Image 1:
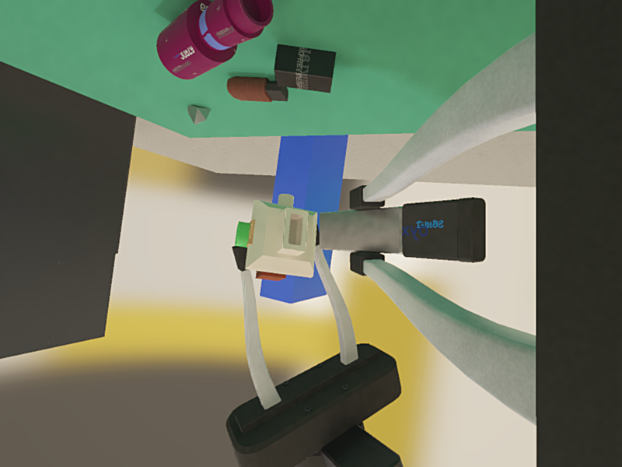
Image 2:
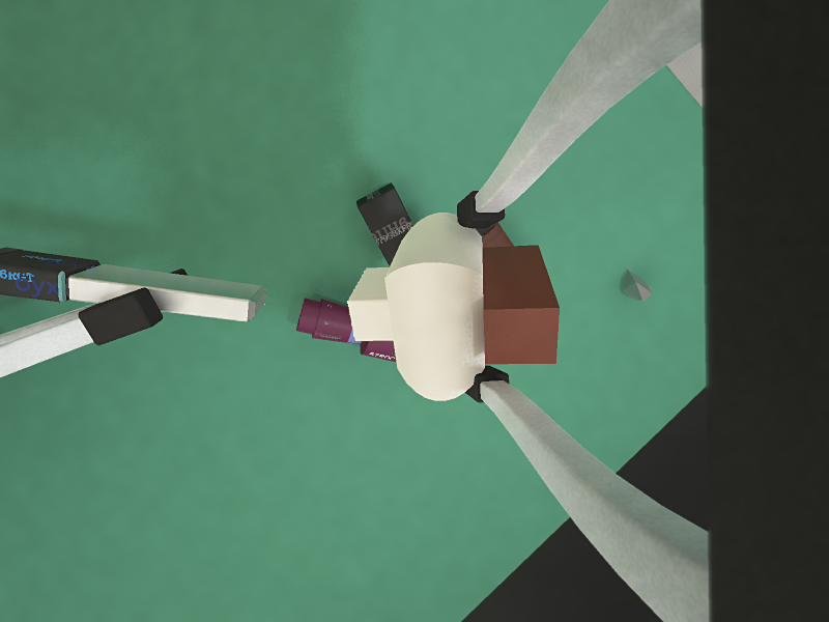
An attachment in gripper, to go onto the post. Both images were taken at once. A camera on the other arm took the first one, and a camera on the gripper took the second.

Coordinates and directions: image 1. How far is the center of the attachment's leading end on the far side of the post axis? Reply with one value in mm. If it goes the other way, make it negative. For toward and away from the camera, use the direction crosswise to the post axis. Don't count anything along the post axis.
4.8

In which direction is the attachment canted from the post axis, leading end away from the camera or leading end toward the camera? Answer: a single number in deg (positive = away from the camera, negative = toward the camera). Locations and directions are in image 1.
-14

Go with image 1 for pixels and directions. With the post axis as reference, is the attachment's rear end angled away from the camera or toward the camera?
Away

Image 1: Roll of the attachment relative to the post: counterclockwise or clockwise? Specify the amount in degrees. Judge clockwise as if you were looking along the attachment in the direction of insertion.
Counterclockwise, 12 deg

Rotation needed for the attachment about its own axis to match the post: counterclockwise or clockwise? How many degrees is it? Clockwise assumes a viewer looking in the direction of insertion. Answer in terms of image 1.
Clockwise, 12 deg

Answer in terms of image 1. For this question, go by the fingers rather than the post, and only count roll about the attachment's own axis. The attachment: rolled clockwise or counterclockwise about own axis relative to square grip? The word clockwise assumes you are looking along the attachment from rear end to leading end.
Counterclockwise
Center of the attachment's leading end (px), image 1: (295, 229)
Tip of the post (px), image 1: (323, 230)
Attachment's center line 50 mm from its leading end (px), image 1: (274, 245)
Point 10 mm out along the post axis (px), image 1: (312, 231)
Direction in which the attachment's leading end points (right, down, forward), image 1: [0.37, -0.24, -0.90]
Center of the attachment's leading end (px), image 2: (360, 302)
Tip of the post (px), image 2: (260, 303)
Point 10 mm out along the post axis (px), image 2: (290, 307)
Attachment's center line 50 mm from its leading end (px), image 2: (503, 298)
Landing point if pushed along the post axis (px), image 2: (262, 289)
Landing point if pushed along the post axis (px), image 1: (330, 228)

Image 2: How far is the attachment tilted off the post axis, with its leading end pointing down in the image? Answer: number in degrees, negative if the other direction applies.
9

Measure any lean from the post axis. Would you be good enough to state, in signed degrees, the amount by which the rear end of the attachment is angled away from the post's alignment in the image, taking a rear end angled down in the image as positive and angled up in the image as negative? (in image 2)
-9°
